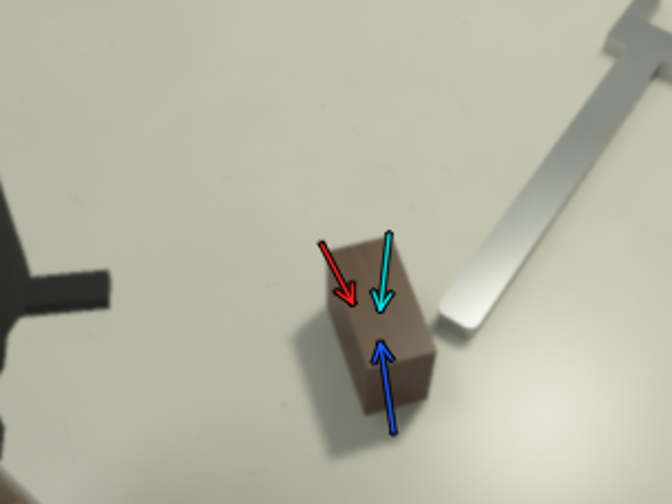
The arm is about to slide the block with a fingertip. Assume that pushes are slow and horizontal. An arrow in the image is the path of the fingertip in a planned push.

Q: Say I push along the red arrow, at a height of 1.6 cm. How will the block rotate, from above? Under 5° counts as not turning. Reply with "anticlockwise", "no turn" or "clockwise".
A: no turn
